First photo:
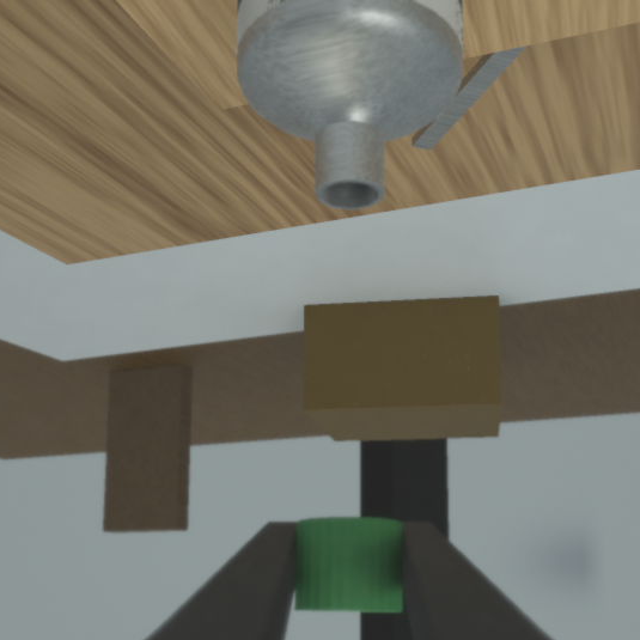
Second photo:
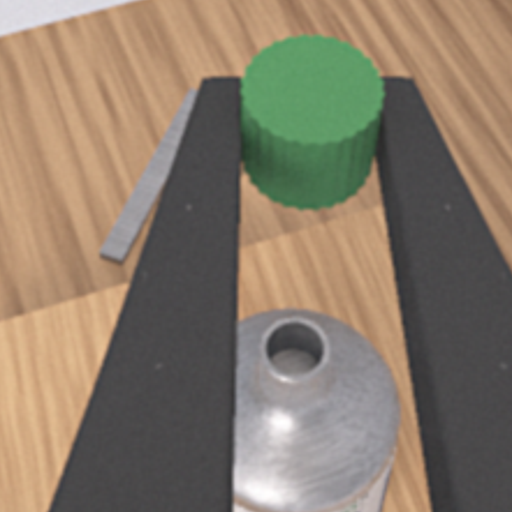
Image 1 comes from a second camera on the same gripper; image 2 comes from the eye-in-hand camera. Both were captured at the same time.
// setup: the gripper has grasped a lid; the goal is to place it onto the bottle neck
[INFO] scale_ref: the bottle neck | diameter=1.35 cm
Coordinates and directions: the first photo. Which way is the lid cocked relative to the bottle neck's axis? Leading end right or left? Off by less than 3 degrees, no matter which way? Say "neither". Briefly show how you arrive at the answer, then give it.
Leading end at (349, 523)
10 mm back along its center line: (348, 579)
If it were straight, that would be at (349, 579)
The difference has a component of 0.6 px left
At about 5.68 px/mm, that's 0.6 / 5.68 = 0.1 mm
Its back end leans asin(0.1 / 10) = 1° that way, so its leading end points right
Answer: neither
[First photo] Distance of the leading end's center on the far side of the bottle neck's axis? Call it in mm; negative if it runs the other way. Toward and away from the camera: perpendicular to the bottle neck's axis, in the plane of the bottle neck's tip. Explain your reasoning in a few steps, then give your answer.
The first photo: leading end at (349, 523), bottle neck at (349, 195)
The second photo: leading end at (307, 155), bottle neck at (294, 348)
Let g be the gap along the axis, d the offset away from the first photo's camera, and s the offset to the right in the first photo
s ≈ -0.1 mm
In the first photo it looks 56.0 mm out along the axis: 0.9 g + 0.43 d = 56.0
In the second photo it looks 26.8 mm out along the axis: 0.47 g + 0.88 d - 0.06 s = 26.8
Solving: g = 64.0 mm, d = -3.7 mm
Answer: -3.7
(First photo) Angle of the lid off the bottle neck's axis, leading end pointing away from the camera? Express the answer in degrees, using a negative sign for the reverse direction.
+2
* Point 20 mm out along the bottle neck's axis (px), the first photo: (349, 294)
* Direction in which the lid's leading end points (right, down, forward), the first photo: [0.01, -0.98, 0.19]
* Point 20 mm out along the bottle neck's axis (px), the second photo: (297, 293)
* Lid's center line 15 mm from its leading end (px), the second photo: (312, 88)
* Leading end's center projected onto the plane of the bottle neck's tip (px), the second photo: (295, 363)
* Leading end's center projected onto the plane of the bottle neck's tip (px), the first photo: (349, 187)
